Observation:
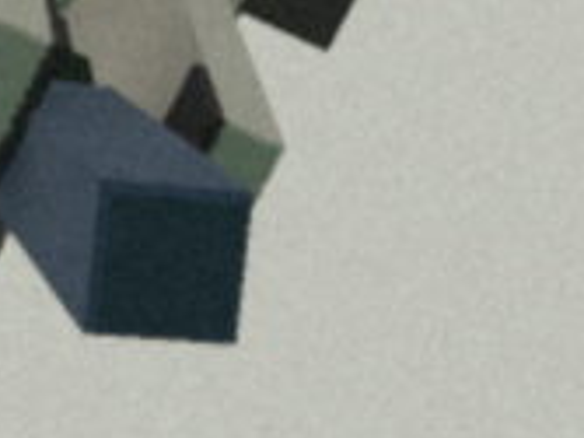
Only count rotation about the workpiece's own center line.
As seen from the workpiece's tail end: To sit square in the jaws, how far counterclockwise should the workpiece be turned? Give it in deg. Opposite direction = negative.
18
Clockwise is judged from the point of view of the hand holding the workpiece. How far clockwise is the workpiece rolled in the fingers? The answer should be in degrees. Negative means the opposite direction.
18
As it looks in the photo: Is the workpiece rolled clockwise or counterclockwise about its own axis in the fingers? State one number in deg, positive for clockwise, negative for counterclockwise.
-18
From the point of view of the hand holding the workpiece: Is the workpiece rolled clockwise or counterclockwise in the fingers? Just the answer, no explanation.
Clockwise
